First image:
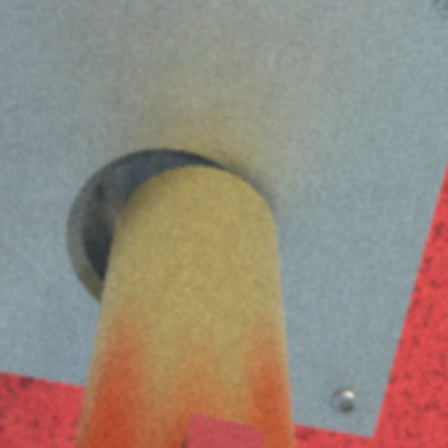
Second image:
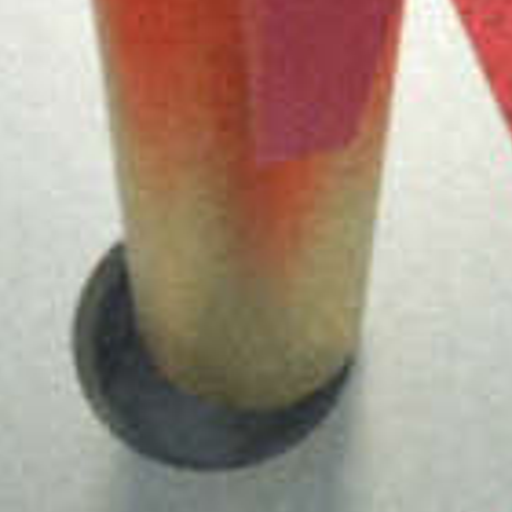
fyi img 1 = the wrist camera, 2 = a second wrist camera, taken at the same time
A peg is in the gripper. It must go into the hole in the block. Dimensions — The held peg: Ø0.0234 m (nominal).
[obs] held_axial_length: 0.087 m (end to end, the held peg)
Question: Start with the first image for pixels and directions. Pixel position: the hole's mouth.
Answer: (164, 239)
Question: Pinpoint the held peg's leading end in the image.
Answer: (195, 241)
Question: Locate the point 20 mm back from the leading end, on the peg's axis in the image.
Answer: (191, 321)
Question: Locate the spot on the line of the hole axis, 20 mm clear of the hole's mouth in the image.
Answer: (155, 319)
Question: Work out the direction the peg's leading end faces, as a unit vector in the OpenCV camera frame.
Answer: [0.01, -0.25, 0.97]
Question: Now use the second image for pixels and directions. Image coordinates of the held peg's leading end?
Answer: (249, 297)
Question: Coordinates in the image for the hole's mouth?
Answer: (213, 332)
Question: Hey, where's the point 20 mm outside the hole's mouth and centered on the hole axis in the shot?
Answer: (209, 248)
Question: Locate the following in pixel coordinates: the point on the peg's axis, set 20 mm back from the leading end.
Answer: (249, 209)
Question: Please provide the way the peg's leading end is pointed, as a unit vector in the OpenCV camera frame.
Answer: [-0.02, 0.56, 0.83]
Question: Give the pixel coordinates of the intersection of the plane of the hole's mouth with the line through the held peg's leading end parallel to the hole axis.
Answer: (249, 305)
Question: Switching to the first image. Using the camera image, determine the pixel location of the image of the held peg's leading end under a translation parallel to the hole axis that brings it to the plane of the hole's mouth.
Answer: (196, 234)
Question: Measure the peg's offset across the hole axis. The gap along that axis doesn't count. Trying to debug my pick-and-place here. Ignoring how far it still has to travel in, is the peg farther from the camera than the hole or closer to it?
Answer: Closer
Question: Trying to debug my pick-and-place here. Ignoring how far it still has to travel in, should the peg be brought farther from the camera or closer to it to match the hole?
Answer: Farther
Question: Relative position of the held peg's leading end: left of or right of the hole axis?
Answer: right
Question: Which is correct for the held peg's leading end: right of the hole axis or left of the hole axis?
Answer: right
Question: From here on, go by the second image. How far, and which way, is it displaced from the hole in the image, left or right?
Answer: 4 mm right
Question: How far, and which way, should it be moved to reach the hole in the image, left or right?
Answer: 4 mm left
